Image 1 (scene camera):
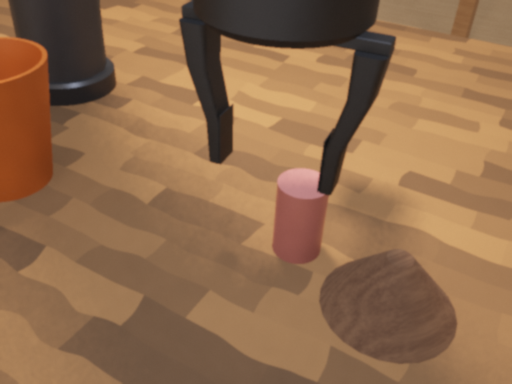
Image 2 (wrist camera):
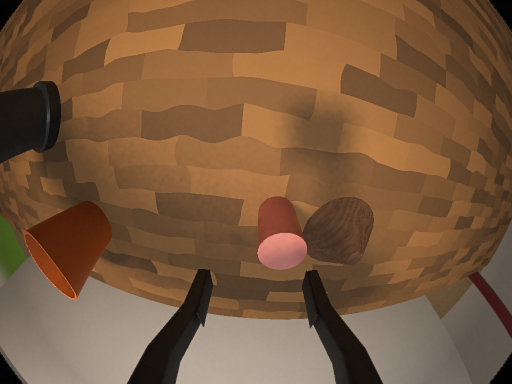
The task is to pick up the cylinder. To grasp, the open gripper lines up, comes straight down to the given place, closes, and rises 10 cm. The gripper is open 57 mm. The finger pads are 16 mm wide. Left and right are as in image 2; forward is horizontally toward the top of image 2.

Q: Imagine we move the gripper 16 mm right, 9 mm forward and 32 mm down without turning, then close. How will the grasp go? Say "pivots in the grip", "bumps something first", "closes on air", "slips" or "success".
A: success

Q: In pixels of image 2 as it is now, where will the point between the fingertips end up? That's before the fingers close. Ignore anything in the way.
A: (280, 237)

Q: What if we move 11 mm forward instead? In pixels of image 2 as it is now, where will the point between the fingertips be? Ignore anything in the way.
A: (257, 268)

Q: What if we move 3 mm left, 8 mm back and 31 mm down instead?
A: (253, 255)

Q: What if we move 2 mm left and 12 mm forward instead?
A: (253, 266)

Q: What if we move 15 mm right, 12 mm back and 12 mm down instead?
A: (279, 277)

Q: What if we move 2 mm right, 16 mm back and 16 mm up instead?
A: (259, 314)

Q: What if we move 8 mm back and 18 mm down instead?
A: (257, 268)

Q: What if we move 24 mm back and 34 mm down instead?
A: (257, 267)

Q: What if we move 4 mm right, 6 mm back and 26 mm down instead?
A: (263, 258)
